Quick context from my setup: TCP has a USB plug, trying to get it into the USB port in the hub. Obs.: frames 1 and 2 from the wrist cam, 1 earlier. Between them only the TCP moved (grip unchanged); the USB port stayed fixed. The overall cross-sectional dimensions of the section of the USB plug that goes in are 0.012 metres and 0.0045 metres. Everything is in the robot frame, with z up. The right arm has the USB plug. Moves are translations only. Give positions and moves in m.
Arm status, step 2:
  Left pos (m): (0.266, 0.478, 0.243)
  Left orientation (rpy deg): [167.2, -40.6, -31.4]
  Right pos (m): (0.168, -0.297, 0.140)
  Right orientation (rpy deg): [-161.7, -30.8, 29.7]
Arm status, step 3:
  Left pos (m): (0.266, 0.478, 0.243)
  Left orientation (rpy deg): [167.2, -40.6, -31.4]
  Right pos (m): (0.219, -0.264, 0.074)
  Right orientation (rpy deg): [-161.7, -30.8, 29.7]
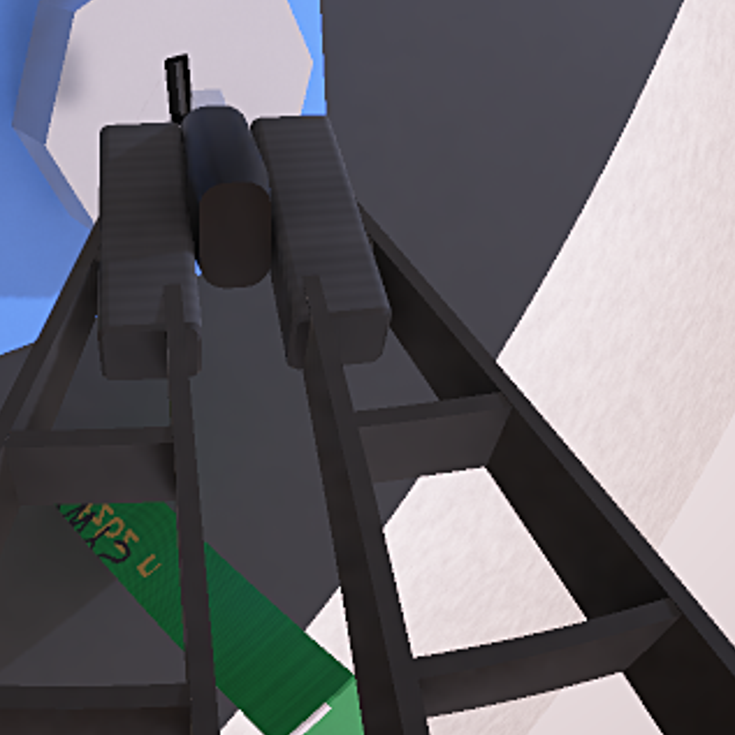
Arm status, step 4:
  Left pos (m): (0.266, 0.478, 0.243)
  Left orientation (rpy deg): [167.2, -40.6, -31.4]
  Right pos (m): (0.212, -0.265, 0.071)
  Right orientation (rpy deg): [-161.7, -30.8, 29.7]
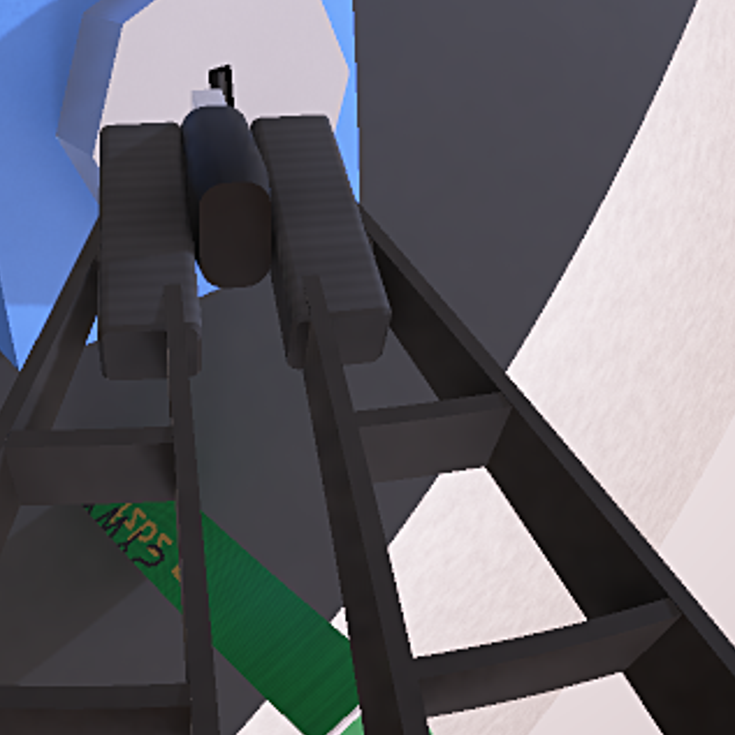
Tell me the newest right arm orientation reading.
[-161.7, -30.8, 29.7]
